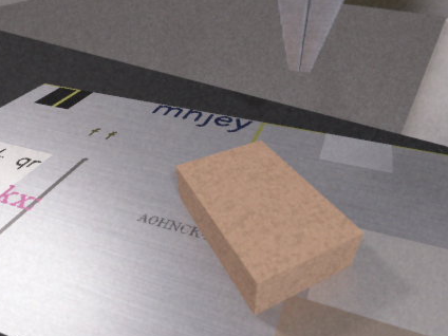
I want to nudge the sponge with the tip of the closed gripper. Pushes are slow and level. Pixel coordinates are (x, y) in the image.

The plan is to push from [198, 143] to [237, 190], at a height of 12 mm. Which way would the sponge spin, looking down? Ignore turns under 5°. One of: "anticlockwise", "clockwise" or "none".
none
